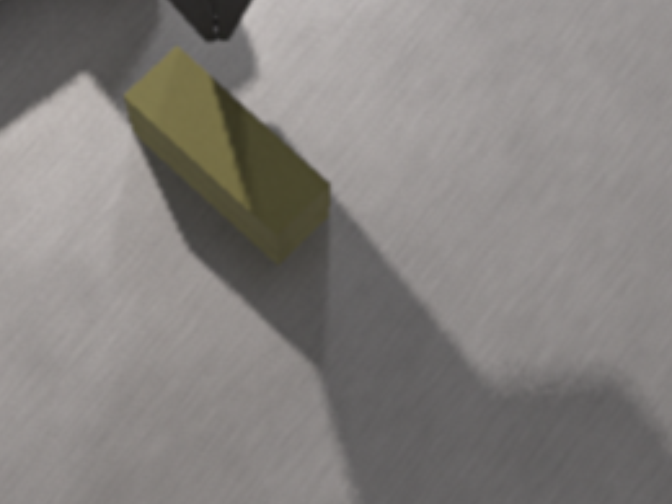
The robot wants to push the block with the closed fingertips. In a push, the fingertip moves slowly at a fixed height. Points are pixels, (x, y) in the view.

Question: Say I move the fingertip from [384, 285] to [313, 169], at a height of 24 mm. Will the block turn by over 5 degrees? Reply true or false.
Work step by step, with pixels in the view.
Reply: In the view, it goes mostly up.
The center of mass is at [228, 156]. Projected to the push's height, it's at [227, 145].
The push's line passes right of the center of mass.
Pushing up, right of the center of mass, turns it counterclockwise.
Answer: true
